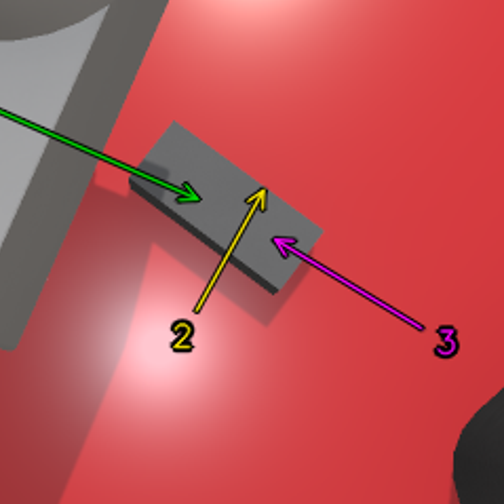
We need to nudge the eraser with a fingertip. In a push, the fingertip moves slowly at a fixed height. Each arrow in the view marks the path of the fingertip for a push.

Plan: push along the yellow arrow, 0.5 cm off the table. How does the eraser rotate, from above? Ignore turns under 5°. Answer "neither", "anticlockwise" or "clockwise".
anticlockwise
